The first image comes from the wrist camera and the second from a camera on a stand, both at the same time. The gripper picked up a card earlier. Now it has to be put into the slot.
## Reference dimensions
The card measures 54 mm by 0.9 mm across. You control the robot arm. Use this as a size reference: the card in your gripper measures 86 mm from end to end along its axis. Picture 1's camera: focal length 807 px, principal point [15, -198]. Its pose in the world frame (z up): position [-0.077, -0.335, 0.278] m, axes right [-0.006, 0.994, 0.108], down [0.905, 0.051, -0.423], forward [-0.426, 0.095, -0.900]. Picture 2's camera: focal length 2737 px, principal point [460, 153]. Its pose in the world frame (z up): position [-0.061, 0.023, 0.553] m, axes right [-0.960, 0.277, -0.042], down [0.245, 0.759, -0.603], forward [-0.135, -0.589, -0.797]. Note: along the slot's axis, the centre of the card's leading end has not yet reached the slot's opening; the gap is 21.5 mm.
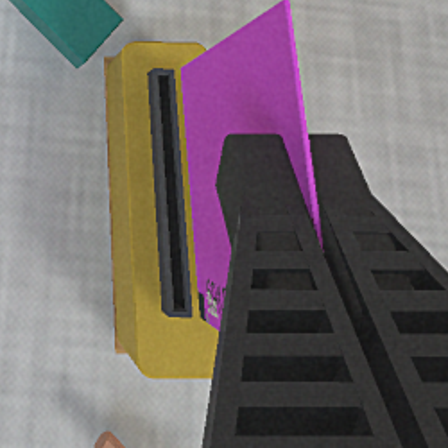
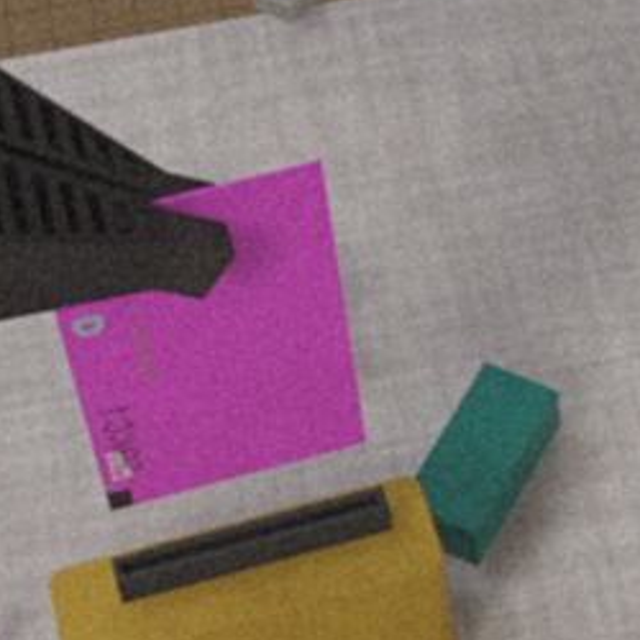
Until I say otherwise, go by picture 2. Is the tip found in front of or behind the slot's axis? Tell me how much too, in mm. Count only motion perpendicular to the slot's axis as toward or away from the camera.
in front, 0.8 mm
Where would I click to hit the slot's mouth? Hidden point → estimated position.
[250, 533]
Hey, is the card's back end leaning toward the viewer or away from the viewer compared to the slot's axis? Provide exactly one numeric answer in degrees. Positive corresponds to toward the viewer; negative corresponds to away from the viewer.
-0.3
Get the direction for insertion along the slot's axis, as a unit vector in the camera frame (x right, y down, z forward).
[0.07, 0.67, 0.74]
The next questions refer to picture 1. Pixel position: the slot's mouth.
[171, 185]
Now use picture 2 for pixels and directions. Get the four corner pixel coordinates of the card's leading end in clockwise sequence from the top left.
[116, 507], [359, 441], [360, 445], [117, 510]
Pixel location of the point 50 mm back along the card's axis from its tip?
[205, 321]
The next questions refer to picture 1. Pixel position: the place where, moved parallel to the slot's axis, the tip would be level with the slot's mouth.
[174, 185]
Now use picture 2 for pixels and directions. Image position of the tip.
[239, 475]
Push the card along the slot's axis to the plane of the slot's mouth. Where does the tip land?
[252, 535]
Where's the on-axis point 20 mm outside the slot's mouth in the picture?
[238, 477]
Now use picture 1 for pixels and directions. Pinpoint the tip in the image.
[191, 185]
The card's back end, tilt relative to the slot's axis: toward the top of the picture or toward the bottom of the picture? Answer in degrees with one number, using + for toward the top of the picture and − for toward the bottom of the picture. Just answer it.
0.0
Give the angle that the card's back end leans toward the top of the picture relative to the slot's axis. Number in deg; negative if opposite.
0.0
